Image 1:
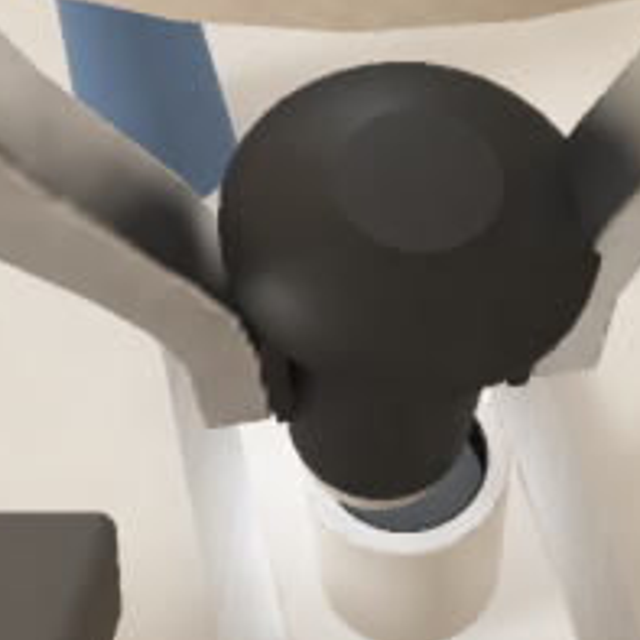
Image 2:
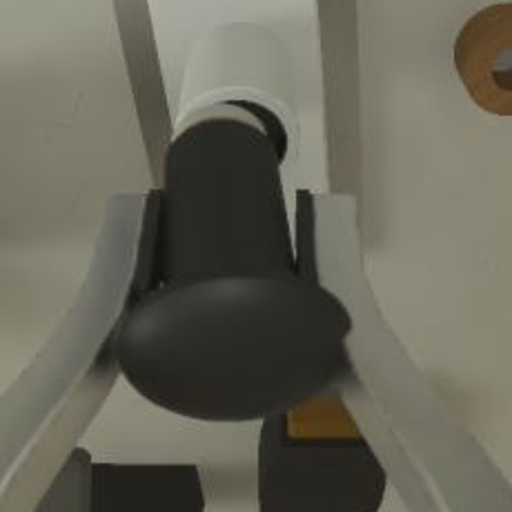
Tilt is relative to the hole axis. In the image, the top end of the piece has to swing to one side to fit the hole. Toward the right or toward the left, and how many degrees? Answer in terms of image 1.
Toward the left, 6°
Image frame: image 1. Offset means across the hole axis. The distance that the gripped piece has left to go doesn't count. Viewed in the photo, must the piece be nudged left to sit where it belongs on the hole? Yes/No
No
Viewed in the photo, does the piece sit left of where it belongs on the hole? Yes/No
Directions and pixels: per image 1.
Yes
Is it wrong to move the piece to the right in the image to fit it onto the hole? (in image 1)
No
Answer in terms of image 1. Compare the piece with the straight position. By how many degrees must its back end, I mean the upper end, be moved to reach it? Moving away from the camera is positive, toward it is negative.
+4°
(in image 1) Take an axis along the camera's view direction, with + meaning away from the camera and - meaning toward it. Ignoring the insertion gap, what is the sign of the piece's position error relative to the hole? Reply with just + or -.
+
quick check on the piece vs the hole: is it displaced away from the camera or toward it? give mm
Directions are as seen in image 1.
away from the camera, 1.5 mm
